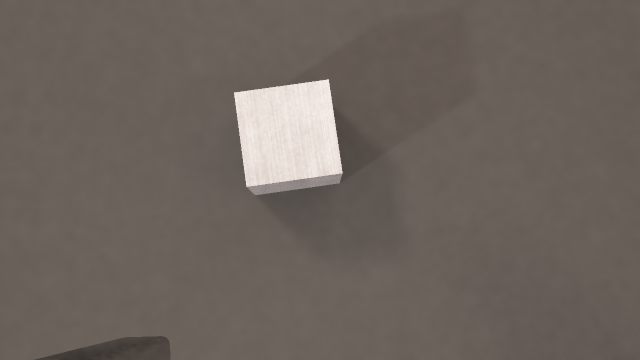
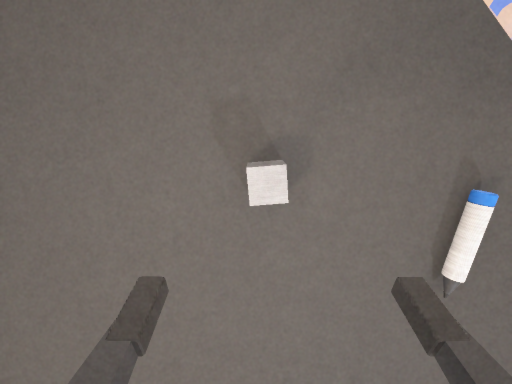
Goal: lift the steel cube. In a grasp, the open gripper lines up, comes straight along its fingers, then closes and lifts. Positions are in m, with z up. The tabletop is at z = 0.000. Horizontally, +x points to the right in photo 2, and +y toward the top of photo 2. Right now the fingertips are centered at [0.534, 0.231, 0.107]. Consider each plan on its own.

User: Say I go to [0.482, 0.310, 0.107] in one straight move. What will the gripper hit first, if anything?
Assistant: Nothing

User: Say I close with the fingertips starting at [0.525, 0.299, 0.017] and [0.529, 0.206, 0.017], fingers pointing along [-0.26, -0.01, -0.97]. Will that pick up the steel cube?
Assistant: Yes

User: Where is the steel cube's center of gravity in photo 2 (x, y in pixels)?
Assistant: [266, 181]

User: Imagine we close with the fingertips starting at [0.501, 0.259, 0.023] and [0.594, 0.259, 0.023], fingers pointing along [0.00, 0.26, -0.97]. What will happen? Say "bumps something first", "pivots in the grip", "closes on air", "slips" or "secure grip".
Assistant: secure grip

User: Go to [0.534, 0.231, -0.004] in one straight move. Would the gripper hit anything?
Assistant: Yes.

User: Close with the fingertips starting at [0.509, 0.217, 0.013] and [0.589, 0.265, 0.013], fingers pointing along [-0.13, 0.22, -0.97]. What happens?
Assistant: A finger catches its edge, and pushes it aside.

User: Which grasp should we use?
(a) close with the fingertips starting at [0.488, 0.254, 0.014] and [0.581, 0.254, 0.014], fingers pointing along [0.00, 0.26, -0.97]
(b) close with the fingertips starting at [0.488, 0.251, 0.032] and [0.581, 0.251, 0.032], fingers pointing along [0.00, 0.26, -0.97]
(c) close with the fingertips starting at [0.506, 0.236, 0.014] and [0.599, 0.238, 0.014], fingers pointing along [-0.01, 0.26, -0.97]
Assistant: (a)

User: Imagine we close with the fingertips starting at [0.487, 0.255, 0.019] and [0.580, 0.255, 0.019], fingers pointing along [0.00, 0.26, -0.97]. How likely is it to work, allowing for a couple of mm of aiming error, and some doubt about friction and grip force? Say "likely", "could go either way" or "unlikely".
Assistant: likely

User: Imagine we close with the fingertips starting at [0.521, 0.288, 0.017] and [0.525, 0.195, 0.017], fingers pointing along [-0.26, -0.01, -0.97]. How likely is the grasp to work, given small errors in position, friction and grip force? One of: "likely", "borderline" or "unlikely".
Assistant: likely

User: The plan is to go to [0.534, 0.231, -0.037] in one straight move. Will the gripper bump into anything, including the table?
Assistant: Yes.

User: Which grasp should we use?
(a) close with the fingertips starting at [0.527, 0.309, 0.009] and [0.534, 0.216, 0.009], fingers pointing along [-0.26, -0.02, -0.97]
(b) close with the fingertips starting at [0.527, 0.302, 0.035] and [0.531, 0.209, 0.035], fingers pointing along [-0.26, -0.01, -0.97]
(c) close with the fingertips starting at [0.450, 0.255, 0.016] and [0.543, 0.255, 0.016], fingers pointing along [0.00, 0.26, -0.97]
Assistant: (a)
